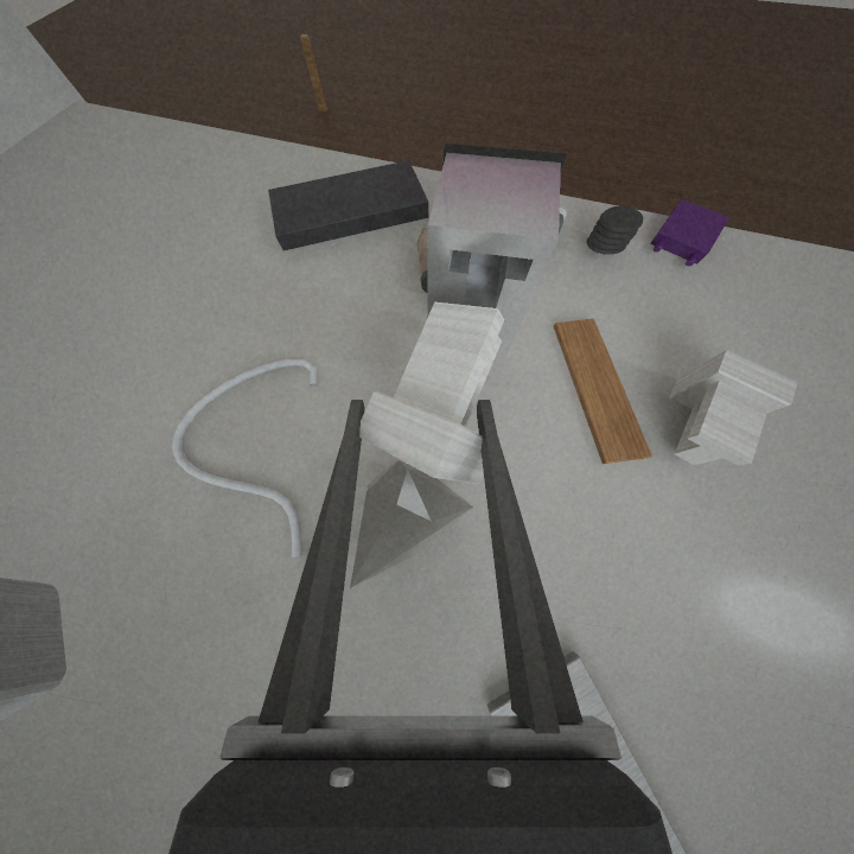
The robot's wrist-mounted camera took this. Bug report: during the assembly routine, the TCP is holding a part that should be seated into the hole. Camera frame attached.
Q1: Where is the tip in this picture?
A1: (477, 323)

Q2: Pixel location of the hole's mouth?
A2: (484, 286)

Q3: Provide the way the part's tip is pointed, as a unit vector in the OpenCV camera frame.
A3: [0.39, -0.92, 0.04]

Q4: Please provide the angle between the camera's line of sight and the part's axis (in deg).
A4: 69

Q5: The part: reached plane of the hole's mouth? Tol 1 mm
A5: no

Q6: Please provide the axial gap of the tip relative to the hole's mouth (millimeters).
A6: 17.8

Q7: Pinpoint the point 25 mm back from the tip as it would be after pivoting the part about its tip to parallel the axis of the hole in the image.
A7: (471, 367)

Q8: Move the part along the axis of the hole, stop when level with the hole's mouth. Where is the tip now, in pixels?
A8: (481, 295)

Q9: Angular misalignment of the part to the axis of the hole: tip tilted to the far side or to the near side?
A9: near side

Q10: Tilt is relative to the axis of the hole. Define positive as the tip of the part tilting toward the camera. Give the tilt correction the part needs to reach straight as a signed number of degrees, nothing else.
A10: -17

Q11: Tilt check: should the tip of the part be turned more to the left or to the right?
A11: left

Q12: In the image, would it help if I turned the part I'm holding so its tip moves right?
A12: No

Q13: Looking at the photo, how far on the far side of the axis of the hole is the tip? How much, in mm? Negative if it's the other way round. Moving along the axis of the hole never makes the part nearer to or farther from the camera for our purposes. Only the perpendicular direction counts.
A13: 6.6

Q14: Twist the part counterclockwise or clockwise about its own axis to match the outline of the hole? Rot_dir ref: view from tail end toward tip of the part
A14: clockwise

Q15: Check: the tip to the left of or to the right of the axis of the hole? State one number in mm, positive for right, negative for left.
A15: -0.4
